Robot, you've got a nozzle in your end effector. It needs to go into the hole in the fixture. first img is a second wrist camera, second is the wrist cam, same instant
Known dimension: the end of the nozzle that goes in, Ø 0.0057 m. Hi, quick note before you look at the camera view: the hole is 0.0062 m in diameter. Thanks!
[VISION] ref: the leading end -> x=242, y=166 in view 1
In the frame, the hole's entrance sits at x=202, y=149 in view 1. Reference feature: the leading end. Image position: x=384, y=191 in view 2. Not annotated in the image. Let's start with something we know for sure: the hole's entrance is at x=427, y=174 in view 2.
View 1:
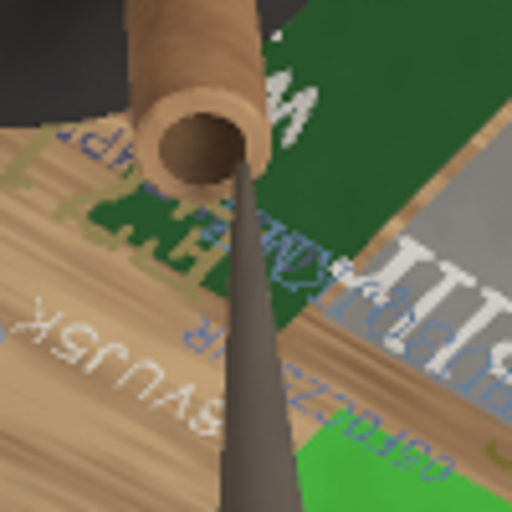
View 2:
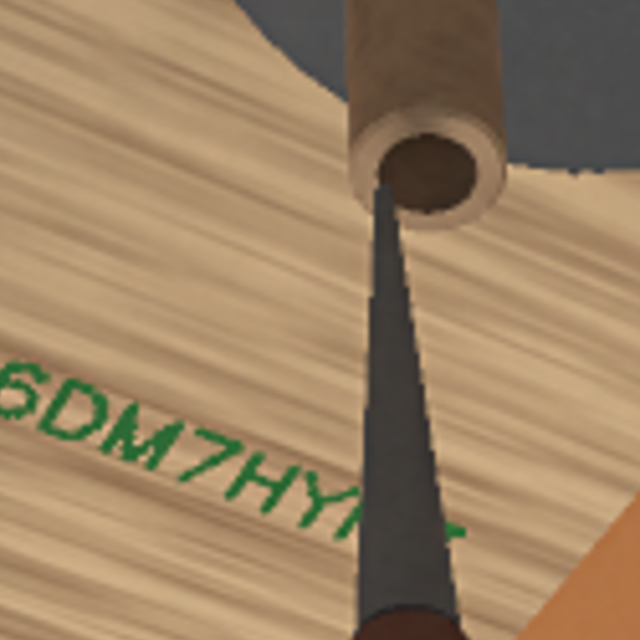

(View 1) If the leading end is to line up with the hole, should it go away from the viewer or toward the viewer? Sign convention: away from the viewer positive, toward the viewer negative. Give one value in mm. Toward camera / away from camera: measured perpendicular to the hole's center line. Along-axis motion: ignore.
-1

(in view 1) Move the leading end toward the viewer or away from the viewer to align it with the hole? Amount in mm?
1 mm toward

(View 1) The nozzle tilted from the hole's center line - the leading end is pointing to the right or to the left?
Right

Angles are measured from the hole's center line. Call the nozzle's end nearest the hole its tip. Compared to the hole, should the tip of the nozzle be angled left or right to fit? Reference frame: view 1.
Left.

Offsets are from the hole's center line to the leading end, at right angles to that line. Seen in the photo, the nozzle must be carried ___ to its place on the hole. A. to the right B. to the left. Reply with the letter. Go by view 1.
B

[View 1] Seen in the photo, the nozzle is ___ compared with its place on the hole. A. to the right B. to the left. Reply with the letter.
A

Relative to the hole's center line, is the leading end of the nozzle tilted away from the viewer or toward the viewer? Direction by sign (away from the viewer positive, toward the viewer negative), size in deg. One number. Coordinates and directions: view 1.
-1.5

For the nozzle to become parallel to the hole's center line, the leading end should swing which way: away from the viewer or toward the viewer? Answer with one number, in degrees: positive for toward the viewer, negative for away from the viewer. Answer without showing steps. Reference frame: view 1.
-1.5
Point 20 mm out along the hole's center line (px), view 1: x=218, y=329
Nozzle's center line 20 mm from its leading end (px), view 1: x=252, y=355
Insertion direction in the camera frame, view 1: [-0.09, -0.68, 0.73]
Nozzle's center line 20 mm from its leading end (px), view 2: x=395, y=408
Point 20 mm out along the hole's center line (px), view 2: x=435, y=396
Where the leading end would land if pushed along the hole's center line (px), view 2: x=383, y=175
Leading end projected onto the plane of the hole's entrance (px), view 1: x=240, y=153

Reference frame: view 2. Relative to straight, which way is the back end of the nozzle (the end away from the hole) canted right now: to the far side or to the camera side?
Camera side

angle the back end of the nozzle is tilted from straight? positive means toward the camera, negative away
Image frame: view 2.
+1.8°

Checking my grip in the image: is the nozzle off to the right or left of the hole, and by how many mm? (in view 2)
Left, 3 mm

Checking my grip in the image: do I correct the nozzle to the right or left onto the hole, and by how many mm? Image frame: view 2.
Right, 3 mm
